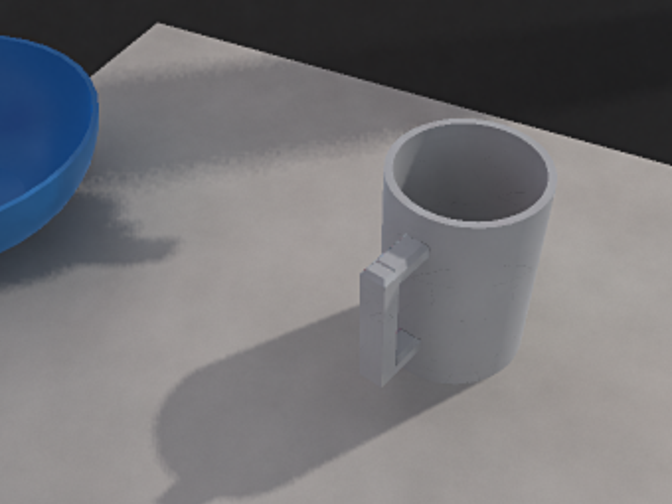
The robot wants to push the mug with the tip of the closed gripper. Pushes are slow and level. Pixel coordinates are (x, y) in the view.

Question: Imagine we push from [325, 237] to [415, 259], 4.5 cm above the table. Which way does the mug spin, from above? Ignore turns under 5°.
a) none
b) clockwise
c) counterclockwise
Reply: a
